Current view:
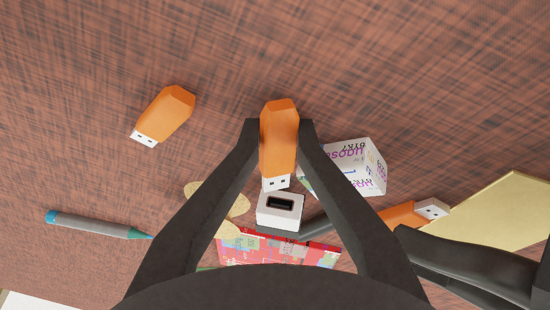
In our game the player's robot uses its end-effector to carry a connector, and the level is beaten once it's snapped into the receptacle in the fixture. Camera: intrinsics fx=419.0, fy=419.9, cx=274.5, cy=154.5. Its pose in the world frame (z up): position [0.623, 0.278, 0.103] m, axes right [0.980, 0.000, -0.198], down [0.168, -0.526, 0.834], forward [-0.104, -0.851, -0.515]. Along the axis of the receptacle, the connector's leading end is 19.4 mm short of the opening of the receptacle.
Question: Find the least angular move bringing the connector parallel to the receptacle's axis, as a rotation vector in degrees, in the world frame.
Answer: [12, 0, 0]
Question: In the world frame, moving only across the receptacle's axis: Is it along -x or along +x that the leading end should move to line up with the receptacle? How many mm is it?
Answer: 2.2 mm +x
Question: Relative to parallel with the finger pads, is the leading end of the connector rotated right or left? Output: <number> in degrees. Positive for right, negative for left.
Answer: -2
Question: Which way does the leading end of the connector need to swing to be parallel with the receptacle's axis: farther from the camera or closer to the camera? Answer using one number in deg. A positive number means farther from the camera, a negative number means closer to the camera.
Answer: +11
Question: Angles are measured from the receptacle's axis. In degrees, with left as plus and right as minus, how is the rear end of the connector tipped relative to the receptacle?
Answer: -2°
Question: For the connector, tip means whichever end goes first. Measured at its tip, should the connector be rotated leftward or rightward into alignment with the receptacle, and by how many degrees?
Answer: Rightward, 2°
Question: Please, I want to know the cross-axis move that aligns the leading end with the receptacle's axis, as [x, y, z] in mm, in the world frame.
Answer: [2.2, 0.0, -1.0]
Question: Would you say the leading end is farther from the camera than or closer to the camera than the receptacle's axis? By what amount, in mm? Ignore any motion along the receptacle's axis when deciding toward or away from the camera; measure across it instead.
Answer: 0.6 mm closer
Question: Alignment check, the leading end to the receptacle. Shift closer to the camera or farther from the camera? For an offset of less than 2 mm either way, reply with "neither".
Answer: neither
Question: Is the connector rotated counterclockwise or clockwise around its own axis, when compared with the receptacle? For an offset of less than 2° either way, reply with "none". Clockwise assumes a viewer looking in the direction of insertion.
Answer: Counterclockwise
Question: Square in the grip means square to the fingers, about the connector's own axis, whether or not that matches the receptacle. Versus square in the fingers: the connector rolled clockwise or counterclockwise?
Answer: Counterclockwise
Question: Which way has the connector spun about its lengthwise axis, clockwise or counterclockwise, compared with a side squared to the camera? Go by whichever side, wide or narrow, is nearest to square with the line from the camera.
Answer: Counterclockwise
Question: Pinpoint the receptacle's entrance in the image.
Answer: [280, 203]
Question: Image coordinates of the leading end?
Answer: [275, 186]
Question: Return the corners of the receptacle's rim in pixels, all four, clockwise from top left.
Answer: [269, 197], [293, 201], [291, 210], [267, 205]
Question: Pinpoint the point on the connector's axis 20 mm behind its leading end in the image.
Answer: [277, 156]
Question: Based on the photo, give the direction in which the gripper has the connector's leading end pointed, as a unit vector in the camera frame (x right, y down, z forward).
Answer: [-0.04, 0.68, 0.73]
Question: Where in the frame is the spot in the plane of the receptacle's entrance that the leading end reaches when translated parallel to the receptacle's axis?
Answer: [275, 204]
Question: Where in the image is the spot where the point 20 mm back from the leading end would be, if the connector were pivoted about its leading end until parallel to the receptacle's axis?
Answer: [275, 164]
